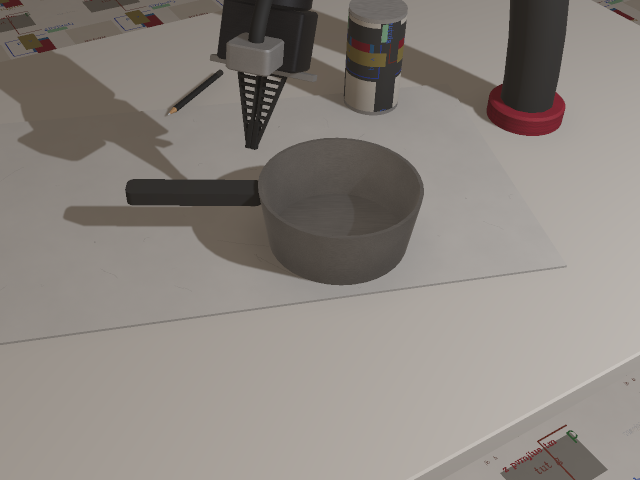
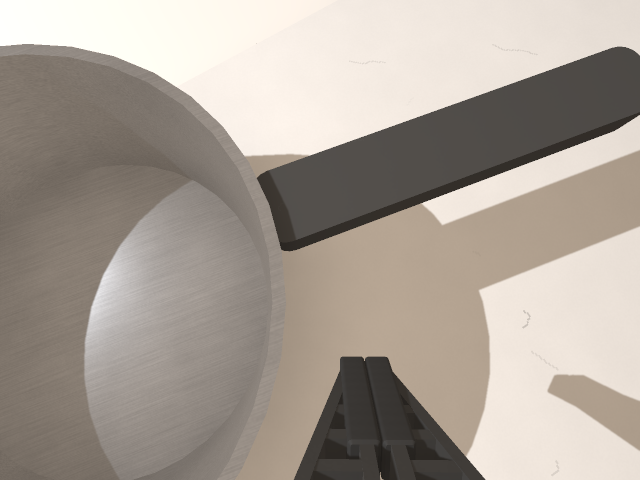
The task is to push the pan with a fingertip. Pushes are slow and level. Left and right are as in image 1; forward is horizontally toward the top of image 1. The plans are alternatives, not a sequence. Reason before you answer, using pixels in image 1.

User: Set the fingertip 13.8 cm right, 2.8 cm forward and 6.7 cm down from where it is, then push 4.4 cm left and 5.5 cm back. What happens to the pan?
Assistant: Center of mass: (331, 218)
Path: (387, 189) to (345, 221)
The line of the push goes through the center of mass.
That leaves almost no lever to turn it.
Answer: It slides along with almost no turn.

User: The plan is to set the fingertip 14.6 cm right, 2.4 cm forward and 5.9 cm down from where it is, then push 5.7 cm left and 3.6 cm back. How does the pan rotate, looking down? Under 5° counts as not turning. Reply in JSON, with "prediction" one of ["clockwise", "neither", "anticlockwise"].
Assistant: Center of mass: (331, 218)
Path: (395, 185) to (341, 206)
Looking along the push, its line passes 2.3 cm right of the center of mass.
Pushing on the right turns it counterclockwise.
Answer: {"prediction": "anticlockwise"}
